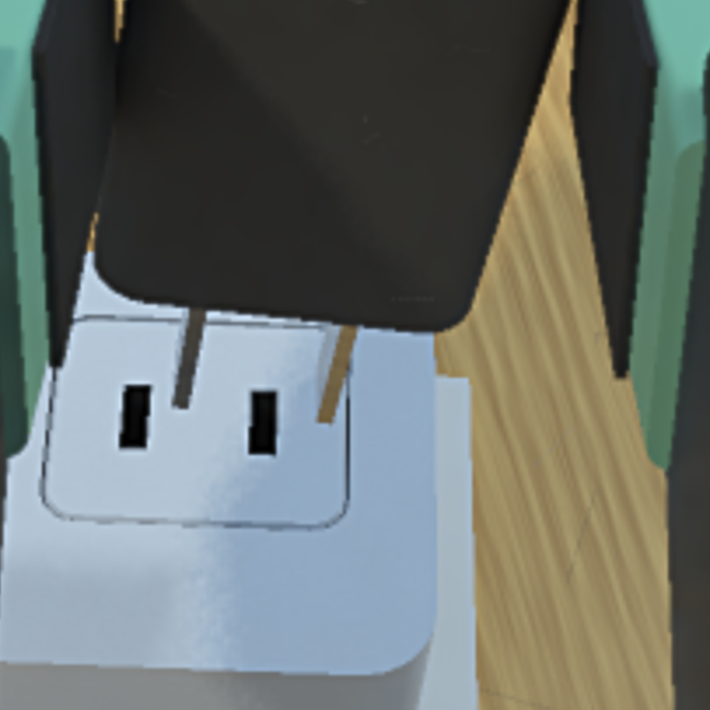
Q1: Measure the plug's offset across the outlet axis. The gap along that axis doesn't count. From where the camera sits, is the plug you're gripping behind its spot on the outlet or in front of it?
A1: In front

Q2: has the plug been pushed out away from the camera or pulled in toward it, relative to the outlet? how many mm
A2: pulled in toward the camera, 10.9 mm

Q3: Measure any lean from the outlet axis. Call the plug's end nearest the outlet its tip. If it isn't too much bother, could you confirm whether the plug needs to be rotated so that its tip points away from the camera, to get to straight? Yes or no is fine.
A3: Yes

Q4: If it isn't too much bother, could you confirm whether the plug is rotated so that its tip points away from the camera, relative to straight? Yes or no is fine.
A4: No

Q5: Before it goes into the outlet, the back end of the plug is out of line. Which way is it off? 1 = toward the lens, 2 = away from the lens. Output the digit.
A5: 2

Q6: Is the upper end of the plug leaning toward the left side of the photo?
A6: No

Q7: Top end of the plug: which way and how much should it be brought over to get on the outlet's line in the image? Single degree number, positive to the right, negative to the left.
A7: -6°

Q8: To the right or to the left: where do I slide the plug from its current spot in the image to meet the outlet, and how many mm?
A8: To the left, 4.9 mm
